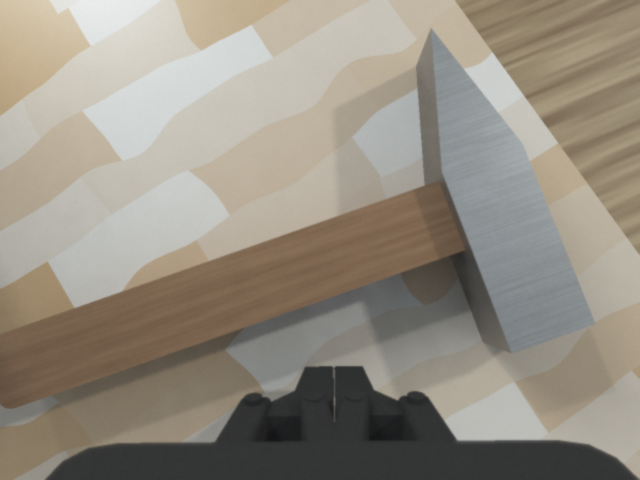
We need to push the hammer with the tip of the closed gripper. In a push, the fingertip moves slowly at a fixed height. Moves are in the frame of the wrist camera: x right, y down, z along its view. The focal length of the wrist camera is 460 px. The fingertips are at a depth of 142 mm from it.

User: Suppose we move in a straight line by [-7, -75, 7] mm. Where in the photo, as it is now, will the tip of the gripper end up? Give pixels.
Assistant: [311, 156]

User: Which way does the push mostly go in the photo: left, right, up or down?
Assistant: up

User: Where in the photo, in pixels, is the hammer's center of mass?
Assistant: [463, 222]

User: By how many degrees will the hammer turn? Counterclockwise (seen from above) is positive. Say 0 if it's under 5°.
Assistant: -51
